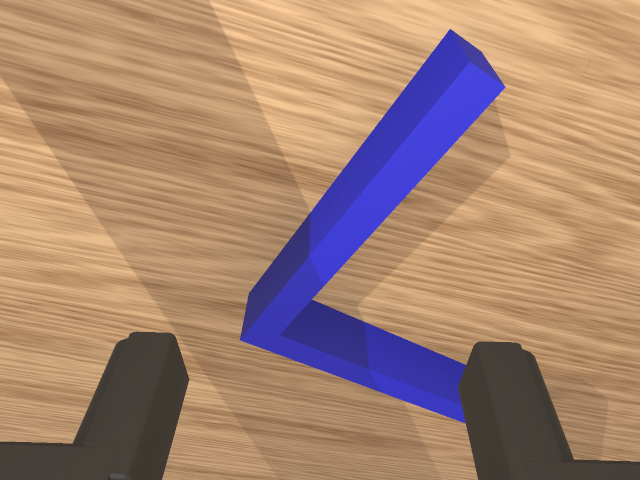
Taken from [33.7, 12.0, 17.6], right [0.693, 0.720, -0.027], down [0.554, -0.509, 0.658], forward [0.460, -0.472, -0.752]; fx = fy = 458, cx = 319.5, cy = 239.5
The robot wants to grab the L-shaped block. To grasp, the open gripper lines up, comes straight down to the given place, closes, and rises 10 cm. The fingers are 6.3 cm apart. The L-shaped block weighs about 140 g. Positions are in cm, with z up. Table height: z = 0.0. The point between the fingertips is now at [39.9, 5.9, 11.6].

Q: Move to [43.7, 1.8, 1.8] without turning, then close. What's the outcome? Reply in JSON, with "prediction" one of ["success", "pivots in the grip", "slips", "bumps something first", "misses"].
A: {"prediction": "success"}

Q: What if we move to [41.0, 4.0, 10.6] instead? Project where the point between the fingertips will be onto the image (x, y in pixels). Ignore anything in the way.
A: [299, 372]

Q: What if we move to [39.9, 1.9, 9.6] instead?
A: [229, 354]

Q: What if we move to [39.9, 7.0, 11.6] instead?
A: [361, 341]
